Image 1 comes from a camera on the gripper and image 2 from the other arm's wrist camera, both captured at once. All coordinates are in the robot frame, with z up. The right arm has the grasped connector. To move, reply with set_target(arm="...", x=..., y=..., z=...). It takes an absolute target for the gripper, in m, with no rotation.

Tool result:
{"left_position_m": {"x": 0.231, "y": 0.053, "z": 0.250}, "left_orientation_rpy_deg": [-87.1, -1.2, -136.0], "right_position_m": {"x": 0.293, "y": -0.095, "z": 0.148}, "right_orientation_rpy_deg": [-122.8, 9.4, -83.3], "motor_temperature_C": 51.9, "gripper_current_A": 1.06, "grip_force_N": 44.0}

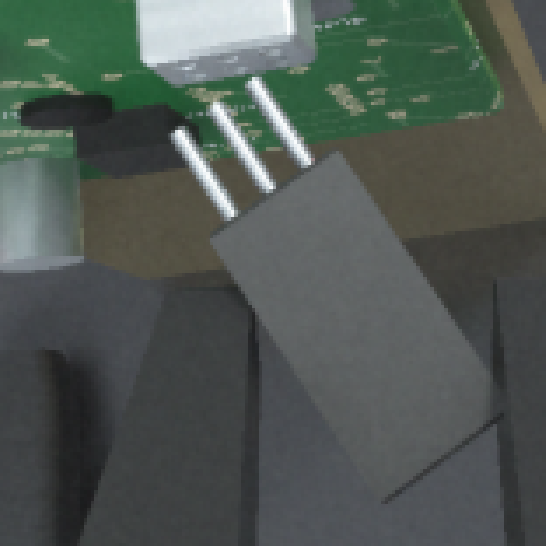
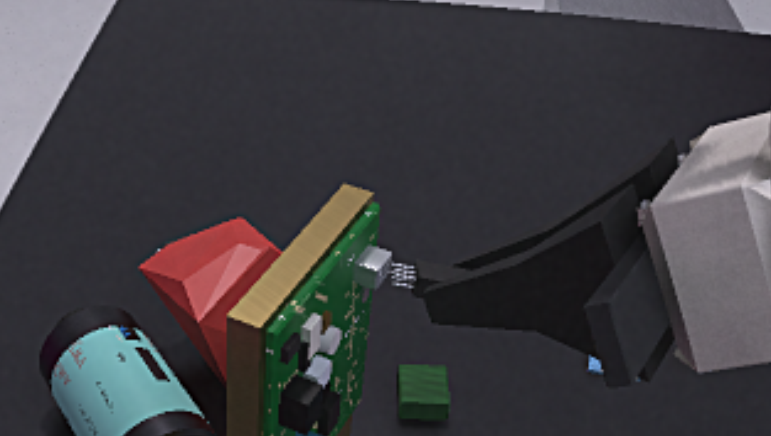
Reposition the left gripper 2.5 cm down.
set_target(arm="left", x=0.231, y=0.053, z=0.225)
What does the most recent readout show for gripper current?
1.06 A
